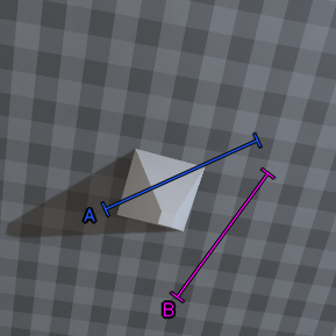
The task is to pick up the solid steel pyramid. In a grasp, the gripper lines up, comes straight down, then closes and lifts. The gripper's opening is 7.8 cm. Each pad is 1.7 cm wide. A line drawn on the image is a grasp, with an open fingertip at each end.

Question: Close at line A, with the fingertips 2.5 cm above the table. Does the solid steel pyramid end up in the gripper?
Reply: No
